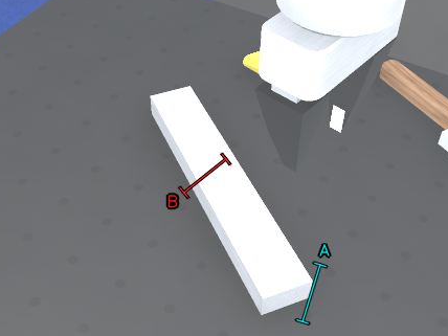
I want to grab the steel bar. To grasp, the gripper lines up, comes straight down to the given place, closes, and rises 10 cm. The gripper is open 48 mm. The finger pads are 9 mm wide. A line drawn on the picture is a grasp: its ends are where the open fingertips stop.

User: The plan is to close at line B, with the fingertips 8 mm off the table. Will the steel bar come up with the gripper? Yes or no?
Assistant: No
